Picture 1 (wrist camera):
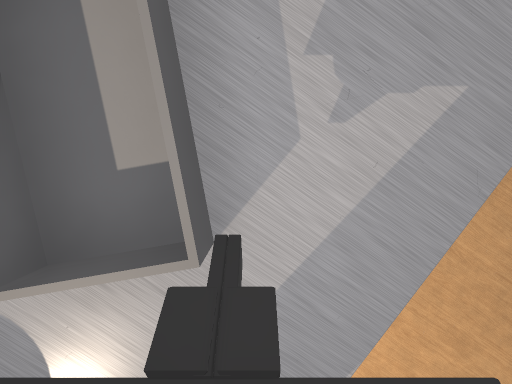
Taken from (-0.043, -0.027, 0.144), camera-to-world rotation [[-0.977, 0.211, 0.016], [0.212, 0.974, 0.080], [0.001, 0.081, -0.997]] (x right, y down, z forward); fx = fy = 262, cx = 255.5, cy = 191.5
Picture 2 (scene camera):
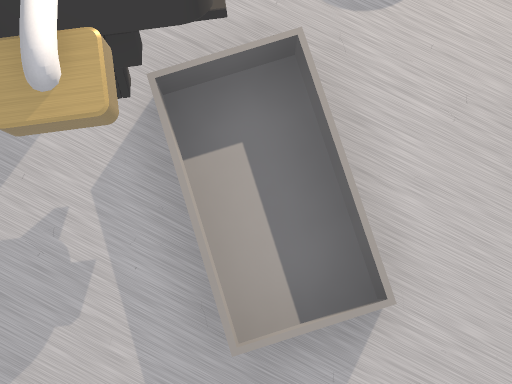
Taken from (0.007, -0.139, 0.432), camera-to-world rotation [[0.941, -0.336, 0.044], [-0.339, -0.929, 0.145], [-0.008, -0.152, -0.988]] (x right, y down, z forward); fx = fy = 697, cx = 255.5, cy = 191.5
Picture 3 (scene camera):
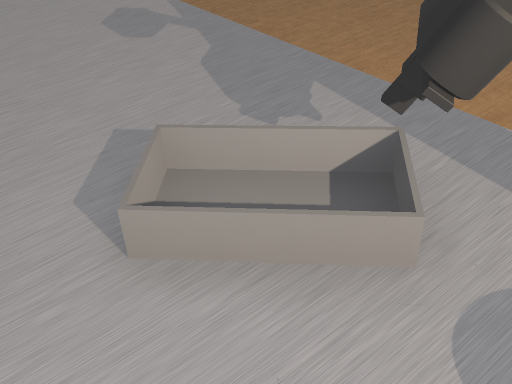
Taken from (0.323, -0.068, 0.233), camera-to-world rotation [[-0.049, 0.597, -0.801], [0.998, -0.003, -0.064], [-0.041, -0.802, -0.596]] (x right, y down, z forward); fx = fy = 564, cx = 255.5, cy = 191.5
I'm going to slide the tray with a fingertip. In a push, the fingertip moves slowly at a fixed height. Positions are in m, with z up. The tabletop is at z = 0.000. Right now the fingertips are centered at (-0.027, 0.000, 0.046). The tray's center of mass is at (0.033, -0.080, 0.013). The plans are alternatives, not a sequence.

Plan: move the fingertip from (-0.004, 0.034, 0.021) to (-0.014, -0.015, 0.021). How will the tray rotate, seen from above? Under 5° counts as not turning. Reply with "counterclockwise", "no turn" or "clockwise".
counterclockwise

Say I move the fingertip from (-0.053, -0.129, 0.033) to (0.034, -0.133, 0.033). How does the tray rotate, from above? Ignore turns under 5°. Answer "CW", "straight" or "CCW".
CCW

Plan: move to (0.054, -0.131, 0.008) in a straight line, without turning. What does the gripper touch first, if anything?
The tray

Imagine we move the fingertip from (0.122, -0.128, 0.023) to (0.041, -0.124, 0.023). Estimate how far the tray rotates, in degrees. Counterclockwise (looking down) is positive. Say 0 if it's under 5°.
-21

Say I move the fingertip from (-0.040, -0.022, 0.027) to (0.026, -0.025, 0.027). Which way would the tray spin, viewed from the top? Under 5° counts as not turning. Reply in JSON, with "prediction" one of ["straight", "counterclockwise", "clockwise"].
{"prediction": "clockwise"}
